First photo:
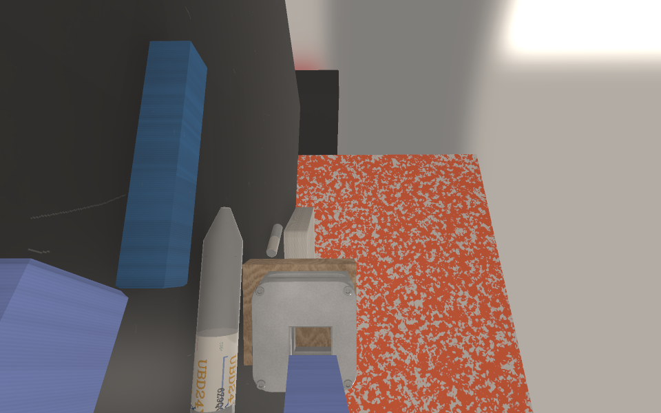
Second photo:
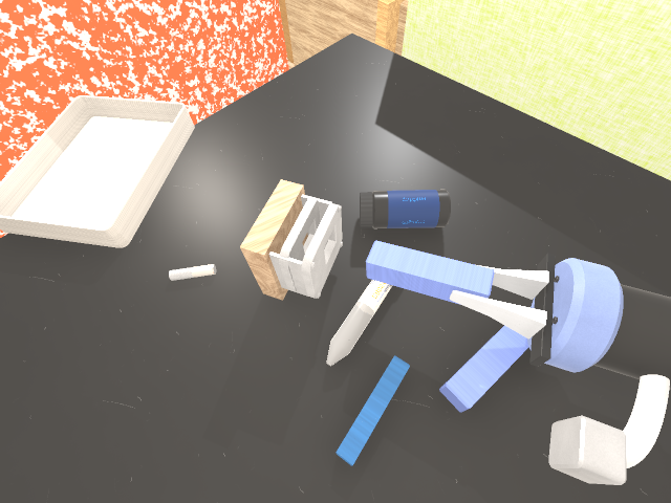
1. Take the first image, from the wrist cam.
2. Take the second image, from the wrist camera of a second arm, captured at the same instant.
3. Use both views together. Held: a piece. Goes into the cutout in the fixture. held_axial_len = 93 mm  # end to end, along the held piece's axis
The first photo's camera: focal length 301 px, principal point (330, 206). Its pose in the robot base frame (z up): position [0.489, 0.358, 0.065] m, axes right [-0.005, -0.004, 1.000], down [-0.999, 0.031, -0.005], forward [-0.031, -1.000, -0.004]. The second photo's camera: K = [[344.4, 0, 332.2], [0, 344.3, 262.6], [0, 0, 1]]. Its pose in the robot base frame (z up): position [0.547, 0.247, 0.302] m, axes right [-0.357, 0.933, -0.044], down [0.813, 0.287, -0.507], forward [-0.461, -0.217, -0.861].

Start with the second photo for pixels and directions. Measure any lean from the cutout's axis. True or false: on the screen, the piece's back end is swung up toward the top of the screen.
True
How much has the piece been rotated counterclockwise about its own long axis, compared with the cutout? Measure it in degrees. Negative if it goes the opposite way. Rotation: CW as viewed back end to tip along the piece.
-3
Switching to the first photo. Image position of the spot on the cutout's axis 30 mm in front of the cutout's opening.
(306, 377)
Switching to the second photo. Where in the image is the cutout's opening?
(330, 244)
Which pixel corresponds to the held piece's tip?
(370, 259)
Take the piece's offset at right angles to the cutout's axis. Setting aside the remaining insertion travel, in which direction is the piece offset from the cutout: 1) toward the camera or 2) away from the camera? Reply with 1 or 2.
1
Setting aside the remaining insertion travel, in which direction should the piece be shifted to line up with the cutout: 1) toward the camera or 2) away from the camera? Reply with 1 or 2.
2
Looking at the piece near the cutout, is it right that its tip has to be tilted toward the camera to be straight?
Yes
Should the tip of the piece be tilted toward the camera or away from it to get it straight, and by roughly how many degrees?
Toward the camera, 5°
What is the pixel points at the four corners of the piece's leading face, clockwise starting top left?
(374, 242), (374, 256), (366, 275), (365, 261)
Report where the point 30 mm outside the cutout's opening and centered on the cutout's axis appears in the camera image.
(363, 254)
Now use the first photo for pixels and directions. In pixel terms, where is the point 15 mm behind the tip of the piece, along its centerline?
(312, 396)
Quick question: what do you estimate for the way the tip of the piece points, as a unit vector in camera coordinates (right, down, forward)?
[-0.09, -0.01, 1.00]
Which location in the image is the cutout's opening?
(310, 348)
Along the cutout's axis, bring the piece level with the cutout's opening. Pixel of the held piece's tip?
(315, 341)
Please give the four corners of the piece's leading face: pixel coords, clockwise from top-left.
(291, 356), (333, 356), (331, 398), (289, 398)
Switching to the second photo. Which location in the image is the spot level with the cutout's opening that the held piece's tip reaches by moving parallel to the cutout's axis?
(328, 246)
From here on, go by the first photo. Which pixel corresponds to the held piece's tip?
(311, 377)
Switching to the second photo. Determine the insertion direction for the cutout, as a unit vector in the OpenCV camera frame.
[-0.93, -0.29, 0.22]
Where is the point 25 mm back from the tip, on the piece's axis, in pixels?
(399, 266)
